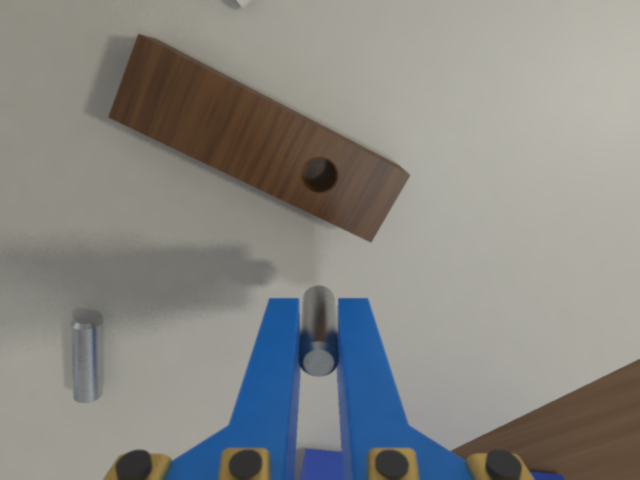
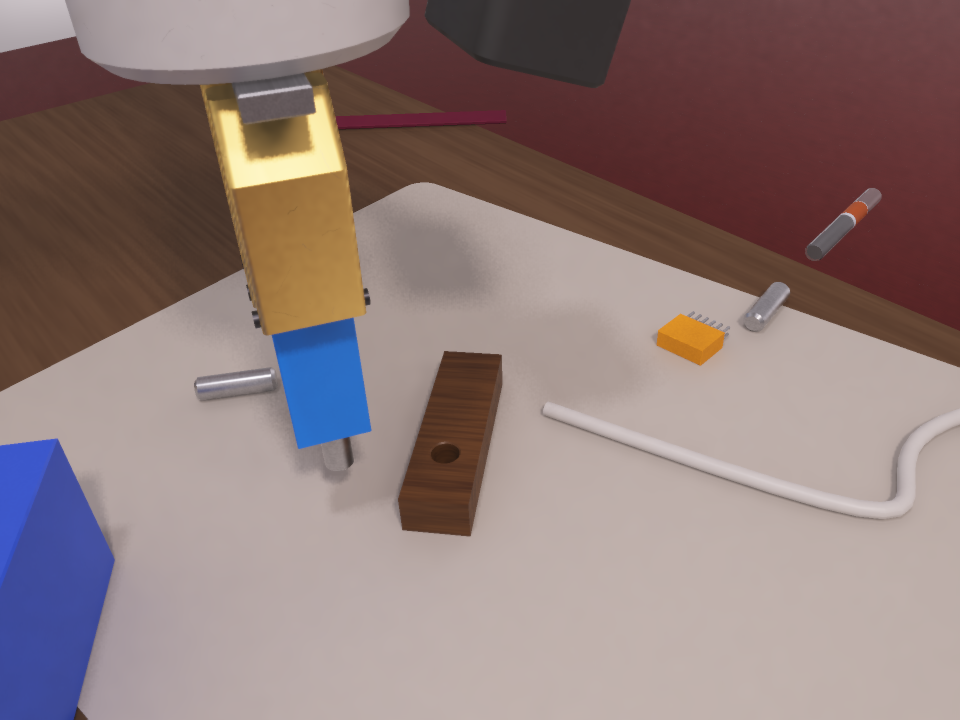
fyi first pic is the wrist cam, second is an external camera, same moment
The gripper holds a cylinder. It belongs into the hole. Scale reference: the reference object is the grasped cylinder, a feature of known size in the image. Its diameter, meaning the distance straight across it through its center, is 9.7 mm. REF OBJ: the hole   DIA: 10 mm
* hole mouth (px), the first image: [319, 175]
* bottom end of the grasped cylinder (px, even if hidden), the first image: [318, 298]
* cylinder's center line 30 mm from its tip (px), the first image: [318, 357]
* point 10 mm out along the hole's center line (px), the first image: [321, 183]
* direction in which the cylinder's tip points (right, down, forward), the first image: [0.00, -0.33, 0.95]
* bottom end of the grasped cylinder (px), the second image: [340, 464]
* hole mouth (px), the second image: [445, 452]
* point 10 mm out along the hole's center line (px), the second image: [443, 430]
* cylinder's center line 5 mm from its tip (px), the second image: [337, 452]
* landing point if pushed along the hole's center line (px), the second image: [342, 477]
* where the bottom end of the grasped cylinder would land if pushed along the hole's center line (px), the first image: [317, 288]
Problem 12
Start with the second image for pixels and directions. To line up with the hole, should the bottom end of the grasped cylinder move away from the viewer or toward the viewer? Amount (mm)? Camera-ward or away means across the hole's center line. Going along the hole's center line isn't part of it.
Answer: away, 4.6 mm
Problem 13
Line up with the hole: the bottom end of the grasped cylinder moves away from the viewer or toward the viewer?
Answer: away
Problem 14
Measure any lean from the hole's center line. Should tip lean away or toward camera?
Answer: away
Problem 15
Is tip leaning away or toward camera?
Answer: toward
